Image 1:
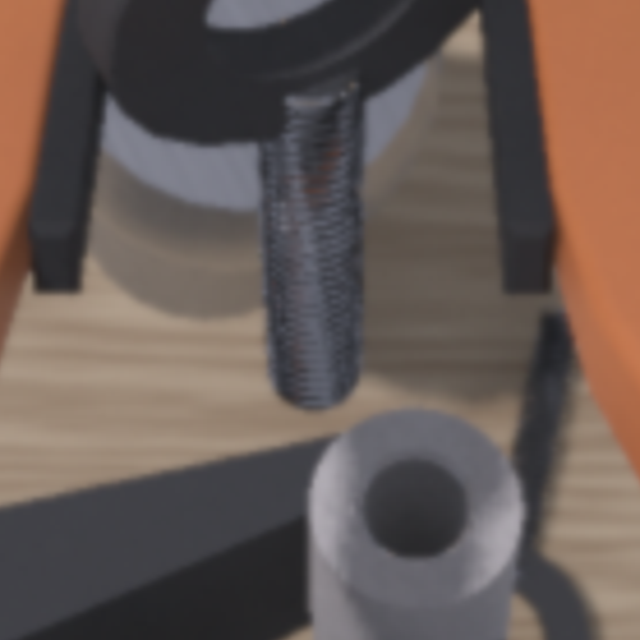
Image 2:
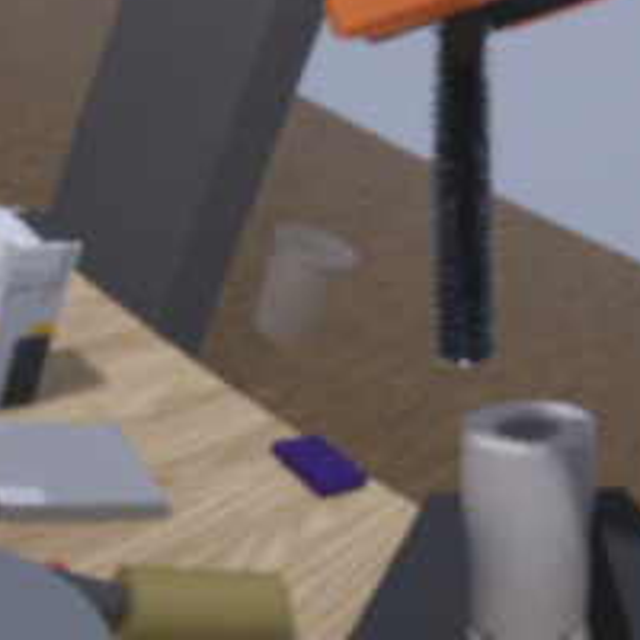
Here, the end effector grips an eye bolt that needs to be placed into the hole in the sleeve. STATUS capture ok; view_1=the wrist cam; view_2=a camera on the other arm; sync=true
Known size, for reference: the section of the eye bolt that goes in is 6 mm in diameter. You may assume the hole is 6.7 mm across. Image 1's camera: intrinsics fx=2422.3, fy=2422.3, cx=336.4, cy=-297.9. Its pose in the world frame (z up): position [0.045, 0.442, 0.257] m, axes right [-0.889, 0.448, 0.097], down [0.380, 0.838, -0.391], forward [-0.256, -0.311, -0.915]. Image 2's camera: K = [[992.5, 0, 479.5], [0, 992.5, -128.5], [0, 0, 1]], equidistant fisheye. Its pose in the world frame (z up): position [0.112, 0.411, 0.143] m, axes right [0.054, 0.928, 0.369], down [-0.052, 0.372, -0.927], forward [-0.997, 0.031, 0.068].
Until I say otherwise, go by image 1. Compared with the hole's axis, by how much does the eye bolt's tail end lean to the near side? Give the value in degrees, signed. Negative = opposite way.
0
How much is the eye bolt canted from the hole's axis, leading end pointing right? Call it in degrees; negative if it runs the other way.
0
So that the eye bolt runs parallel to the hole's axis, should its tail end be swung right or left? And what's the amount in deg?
0°
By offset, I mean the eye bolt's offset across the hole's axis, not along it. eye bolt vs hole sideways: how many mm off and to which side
6.4 mm, left
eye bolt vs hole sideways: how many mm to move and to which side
6.4 mm, right
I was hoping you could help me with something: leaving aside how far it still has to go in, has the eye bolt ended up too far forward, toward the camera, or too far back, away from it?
back
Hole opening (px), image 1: (416, 505)
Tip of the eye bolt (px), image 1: (314, 370)
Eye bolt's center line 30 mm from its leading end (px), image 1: (308, 77)
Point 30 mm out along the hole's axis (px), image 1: (429, 242)
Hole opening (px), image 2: (528, 425)
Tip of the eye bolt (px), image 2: (463, 357)
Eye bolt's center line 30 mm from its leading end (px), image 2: (461, 44)
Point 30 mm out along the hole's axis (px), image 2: (529, 138)
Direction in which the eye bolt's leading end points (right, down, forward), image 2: [0.01, 0.99, -0.13]
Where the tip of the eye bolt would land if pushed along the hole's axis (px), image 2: (464, 442)
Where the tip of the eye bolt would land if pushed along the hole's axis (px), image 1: (315, 443)
